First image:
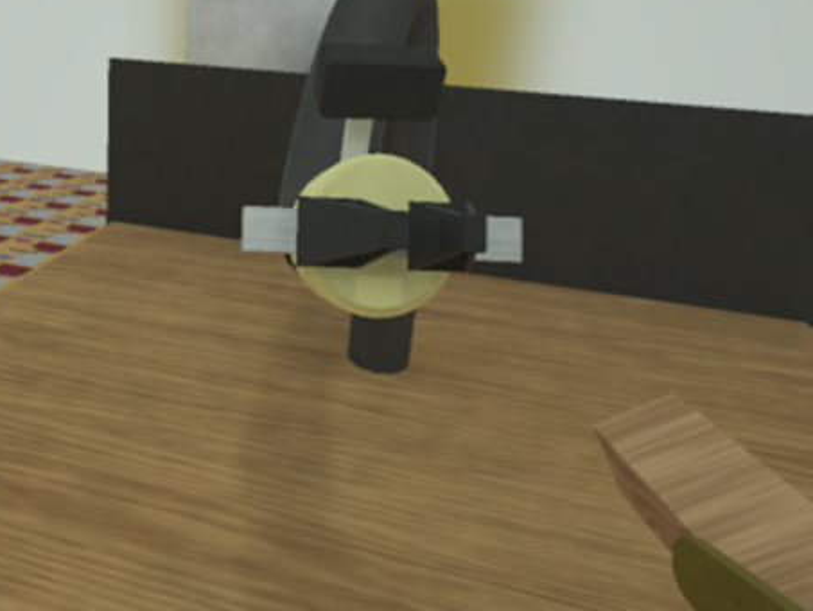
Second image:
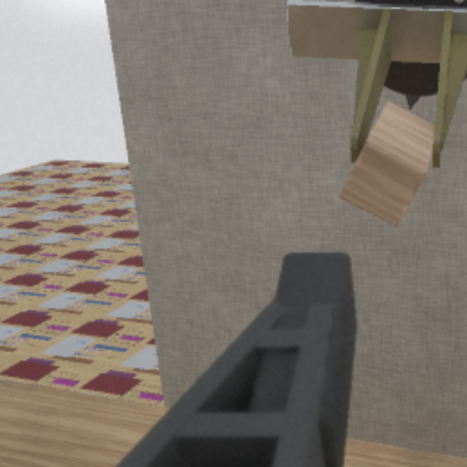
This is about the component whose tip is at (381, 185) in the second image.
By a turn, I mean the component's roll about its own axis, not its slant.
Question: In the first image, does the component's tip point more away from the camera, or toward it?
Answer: away
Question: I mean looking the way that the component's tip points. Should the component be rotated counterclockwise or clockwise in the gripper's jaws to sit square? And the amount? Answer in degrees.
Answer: 25° clockwise
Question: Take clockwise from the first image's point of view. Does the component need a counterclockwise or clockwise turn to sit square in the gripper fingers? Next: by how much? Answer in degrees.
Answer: 25° clockwise
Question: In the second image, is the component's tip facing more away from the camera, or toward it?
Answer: toward
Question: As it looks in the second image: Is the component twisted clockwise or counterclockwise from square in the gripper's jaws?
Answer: clockwise
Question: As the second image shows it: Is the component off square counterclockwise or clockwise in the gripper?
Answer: clockwise
